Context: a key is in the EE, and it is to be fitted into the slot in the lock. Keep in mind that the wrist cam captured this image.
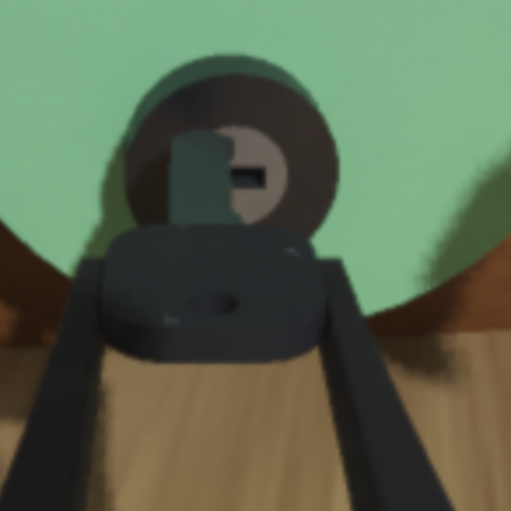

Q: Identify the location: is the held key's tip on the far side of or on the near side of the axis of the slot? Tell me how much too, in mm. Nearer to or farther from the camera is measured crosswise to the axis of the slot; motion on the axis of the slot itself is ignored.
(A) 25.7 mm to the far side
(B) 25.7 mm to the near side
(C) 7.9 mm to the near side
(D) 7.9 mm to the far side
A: C
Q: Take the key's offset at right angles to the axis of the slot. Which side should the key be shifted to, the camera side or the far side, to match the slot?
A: The far side, 7.9 mm.
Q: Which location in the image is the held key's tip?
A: (204, 139)
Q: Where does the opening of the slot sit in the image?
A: (232, 177)
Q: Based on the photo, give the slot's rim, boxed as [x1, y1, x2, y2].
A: [199, 166, 266, 189]
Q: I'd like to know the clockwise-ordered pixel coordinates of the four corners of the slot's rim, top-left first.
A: (199, 167), (266, 166), (265, 188), (199, 189)
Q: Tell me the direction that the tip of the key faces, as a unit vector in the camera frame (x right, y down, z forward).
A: [0.00, -0.37, 0.93]
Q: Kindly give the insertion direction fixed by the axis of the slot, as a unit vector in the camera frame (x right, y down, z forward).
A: [-0.05, -0.36, 0.93]
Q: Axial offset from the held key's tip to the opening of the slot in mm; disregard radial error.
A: 5.3 mm
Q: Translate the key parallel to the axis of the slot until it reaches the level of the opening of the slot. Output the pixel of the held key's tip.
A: (201, 124)
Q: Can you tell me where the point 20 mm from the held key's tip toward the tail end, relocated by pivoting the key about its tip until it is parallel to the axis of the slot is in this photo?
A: (218, 210)
